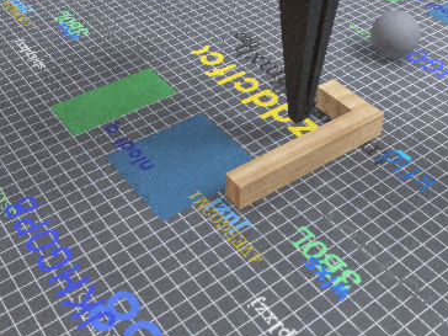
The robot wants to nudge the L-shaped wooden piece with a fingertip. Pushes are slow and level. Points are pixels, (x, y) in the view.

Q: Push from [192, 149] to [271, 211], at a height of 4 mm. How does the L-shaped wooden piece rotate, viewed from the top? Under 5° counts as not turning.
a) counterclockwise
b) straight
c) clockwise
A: a

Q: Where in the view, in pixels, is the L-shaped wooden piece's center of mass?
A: [316, 140]

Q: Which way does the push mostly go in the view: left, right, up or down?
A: right
